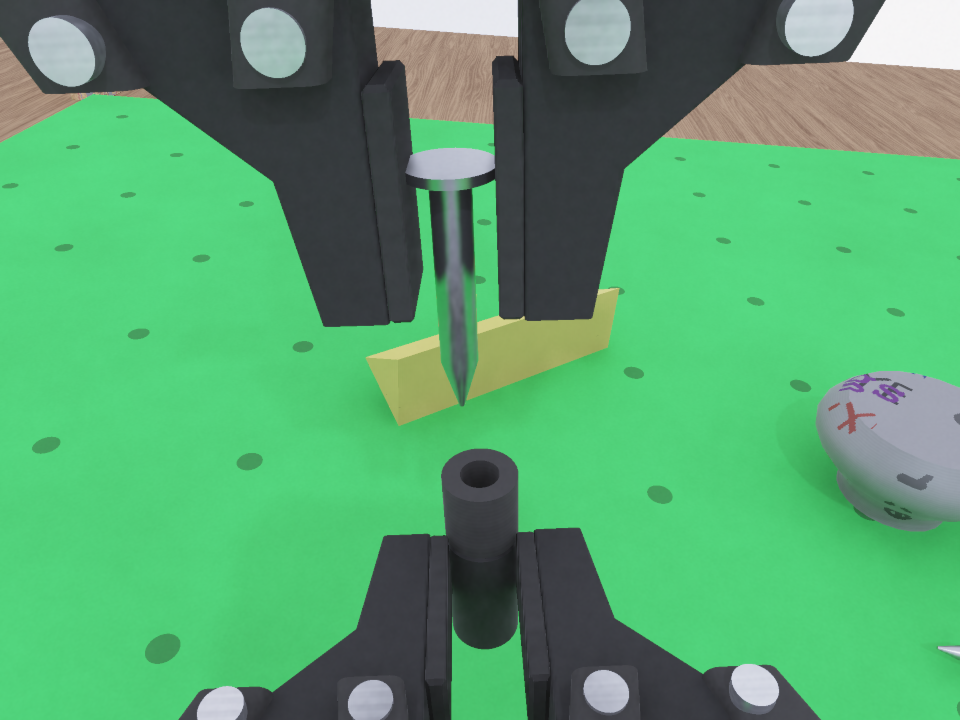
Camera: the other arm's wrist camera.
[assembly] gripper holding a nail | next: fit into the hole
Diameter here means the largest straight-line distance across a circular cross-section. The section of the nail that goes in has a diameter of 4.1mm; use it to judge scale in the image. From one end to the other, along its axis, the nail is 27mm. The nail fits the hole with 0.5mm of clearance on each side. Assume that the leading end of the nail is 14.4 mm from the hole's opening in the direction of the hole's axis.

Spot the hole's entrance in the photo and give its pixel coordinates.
(479, 473)

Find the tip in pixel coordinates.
(462, 404)

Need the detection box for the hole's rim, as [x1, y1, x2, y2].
[459, 460, 499, 487]

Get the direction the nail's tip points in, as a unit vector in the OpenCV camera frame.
[0.03, 0.83, 0.56]

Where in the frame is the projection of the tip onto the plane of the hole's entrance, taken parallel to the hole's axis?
(466, 497)

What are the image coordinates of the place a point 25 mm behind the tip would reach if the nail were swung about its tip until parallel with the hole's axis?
(450, 189)

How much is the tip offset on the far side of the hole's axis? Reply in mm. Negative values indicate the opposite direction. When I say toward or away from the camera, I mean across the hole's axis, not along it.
-4

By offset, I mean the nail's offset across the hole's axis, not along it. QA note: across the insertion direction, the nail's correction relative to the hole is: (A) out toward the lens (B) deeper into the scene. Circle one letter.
B

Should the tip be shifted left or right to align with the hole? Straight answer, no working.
Right
